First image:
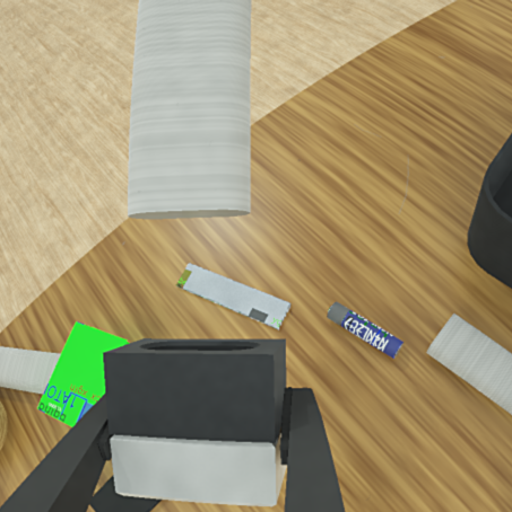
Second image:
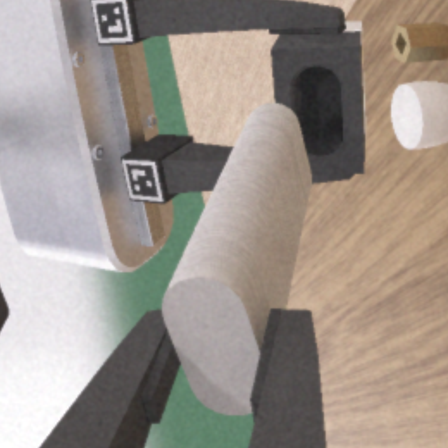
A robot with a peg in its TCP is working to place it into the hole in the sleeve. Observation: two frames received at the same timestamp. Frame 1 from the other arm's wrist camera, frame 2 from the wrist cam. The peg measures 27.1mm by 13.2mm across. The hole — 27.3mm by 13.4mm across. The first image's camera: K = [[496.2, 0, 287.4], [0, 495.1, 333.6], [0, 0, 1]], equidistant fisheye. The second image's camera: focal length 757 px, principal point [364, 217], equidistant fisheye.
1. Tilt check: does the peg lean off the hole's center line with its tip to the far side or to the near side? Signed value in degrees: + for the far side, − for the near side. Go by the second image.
0
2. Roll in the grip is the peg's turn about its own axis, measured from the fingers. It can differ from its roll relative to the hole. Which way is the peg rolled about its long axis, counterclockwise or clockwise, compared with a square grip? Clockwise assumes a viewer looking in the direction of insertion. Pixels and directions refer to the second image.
counterclockwise
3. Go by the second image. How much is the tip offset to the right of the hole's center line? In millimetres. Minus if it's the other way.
-6.9
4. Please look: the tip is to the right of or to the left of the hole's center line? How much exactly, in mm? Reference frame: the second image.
left, 6.9 mm
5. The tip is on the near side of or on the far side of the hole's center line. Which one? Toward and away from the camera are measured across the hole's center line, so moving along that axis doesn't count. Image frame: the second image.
far side
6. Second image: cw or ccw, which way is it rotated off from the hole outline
ccw
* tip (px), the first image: [188, 214]
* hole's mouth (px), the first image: [199, 345]
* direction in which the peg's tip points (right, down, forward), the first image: [0.01, 0.99, 0.12]
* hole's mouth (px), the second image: [318, 113]
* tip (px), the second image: [279, 153]
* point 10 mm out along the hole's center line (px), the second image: [315, 125]
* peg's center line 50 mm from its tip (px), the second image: [247, 251]
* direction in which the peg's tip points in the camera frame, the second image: [0.02, -0.45, 0.89]
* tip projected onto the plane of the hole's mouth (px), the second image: [292, 114]
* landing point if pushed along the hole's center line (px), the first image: [191, 350]
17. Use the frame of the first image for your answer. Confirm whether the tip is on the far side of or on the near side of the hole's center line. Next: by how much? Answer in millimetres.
near side, 7.2 mm
